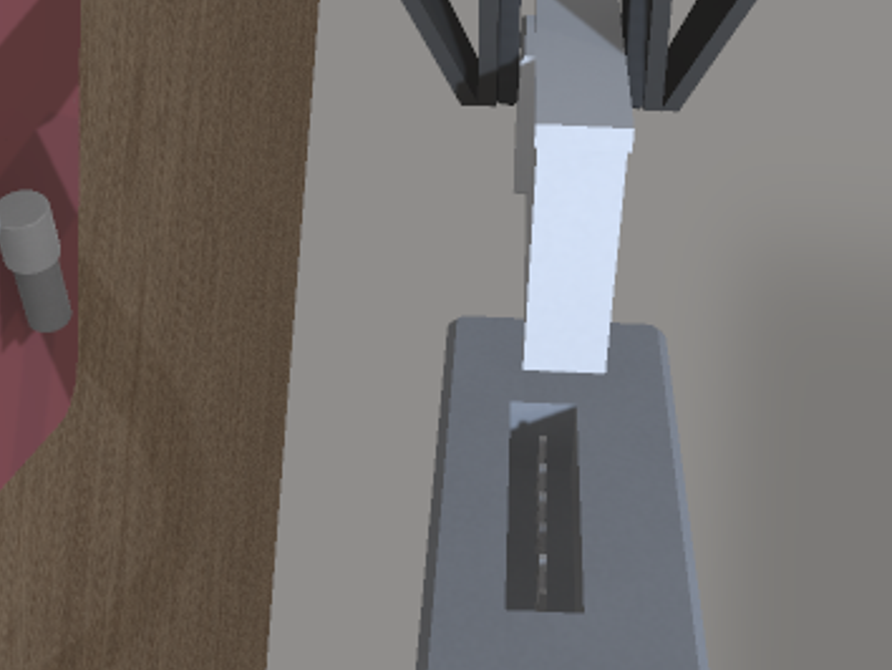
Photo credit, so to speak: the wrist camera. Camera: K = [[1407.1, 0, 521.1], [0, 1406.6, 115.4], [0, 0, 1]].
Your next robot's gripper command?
It's lined up and straight, so guide it straight in.
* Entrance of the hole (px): (544, 498)
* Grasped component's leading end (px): (561, 273)
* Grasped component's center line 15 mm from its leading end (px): (572, 128)
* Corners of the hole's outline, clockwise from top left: (510, 401), (576, 404), (584, 613), (505, 610)
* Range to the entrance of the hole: 14.5 cm
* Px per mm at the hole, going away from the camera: 7.2
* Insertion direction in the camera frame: [-0.05, 0.88, 0.48]
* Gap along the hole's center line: 27.1 mm
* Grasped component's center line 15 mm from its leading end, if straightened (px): (572, 128)
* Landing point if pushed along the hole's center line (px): (544, 498)
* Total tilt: 0°
